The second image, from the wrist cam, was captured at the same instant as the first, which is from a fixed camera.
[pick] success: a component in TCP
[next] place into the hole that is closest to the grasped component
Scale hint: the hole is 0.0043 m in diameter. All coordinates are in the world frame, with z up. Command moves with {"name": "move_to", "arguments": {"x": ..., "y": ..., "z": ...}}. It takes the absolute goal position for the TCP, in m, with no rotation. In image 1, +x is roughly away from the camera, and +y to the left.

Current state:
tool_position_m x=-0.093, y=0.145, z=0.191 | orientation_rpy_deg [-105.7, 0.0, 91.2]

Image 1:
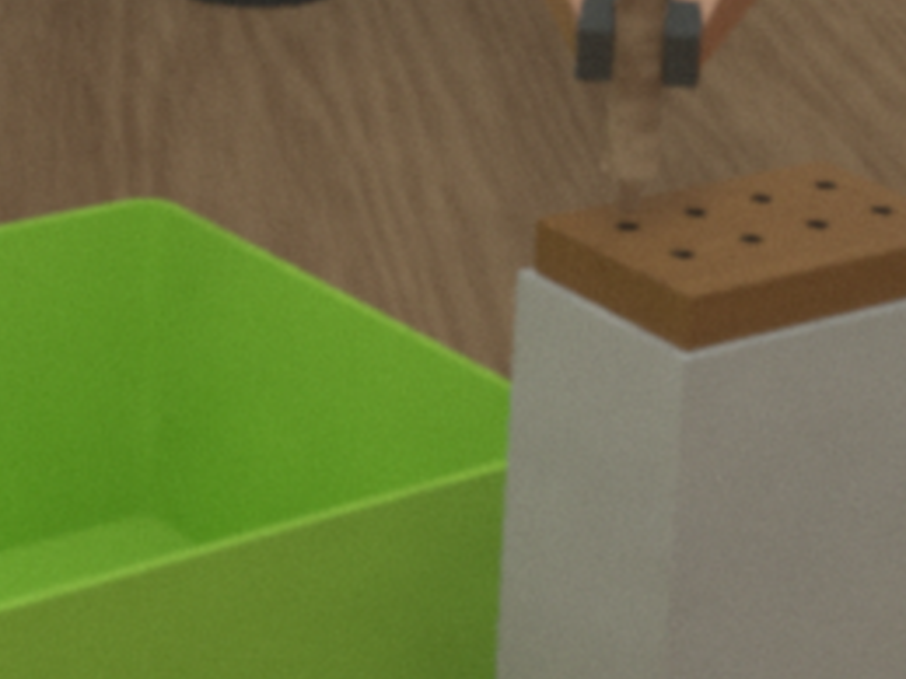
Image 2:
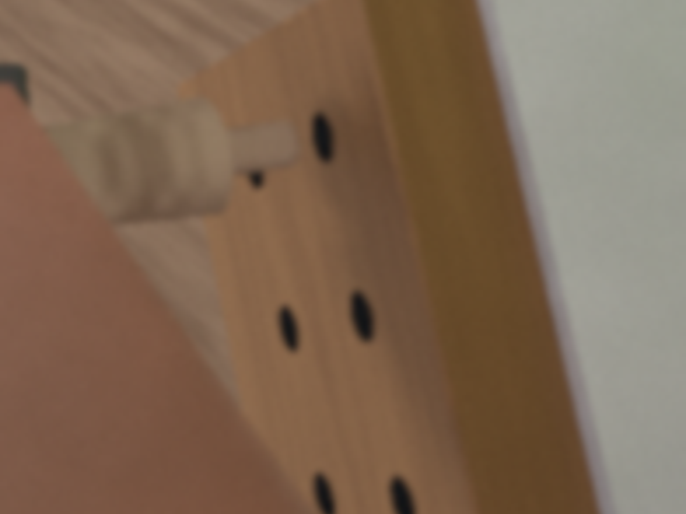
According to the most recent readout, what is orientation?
[-105.7, 0.0, 91.2]

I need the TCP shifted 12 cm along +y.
{"name": "move_to", "arguments": {"x": -0.093, "y": 0.265, "z": 0.191}}
